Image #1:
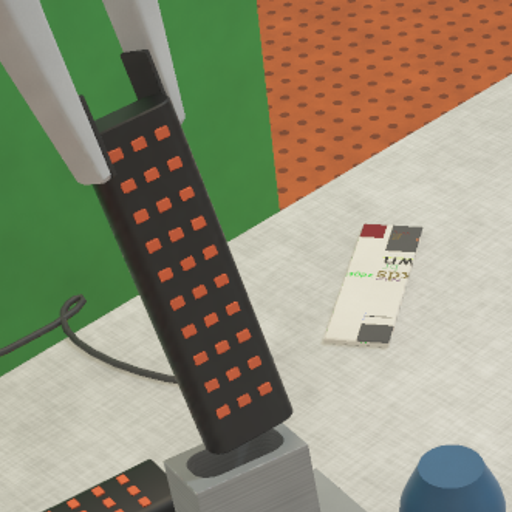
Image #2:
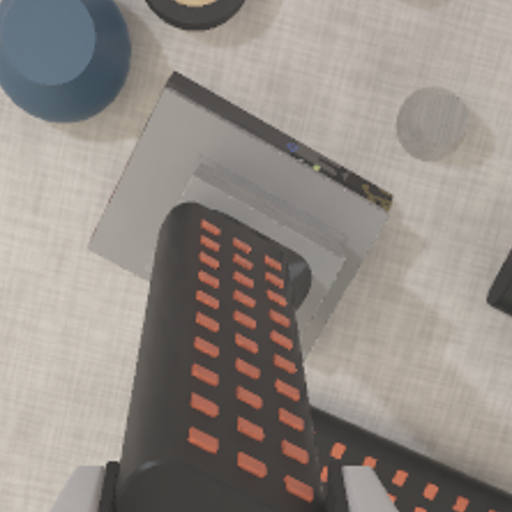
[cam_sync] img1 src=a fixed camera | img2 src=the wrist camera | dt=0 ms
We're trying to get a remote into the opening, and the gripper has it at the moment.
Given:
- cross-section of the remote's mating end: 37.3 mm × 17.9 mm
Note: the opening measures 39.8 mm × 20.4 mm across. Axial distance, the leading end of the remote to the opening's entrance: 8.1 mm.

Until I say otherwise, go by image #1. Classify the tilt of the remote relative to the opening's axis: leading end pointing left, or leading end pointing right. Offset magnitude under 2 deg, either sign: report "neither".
Right
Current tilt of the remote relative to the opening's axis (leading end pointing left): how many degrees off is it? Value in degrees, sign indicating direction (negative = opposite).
-10
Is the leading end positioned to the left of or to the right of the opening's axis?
Right
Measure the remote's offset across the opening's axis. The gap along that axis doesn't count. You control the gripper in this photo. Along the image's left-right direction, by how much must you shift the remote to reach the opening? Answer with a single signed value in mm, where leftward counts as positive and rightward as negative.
+7 mm
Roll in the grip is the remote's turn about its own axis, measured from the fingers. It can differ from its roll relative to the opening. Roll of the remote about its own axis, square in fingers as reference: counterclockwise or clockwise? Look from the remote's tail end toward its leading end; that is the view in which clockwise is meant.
Clockwise
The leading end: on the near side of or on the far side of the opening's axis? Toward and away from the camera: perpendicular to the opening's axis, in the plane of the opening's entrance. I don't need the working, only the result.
Far side
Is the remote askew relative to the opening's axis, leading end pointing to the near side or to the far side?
Near side
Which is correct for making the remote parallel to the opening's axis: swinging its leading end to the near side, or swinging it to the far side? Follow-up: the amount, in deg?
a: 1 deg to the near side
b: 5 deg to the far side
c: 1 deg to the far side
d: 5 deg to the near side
b
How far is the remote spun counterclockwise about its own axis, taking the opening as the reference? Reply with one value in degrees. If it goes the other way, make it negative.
-2
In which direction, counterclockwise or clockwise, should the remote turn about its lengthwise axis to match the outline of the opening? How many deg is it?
2 deg counterclockwise
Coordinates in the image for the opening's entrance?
(235, 451)
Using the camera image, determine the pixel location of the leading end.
(249, 429)
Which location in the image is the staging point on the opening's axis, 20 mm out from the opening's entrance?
(226, 409)
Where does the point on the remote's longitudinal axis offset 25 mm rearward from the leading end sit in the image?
(227, 375)
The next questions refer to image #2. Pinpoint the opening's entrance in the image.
(244, 265)
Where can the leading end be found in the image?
(223, 252)
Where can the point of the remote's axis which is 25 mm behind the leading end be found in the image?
(223, 286)
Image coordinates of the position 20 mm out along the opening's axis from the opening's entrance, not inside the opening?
(242, 278)
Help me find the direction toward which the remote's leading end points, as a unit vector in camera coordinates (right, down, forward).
[0.00, -0.51, 0.86]
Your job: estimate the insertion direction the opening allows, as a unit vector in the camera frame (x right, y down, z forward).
[0.04, -0.35, 0.94]
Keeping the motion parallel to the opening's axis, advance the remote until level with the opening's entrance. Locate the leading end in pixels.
(224, 248)
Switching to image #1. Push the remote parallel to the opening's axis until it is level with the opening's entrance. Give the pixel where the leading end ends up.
(253, 446)
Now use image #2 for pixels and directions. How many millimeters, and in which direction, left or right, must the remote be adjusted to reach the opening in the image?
6 mm, right
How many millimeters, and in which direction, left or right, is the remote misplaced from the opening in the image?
6 mm, left
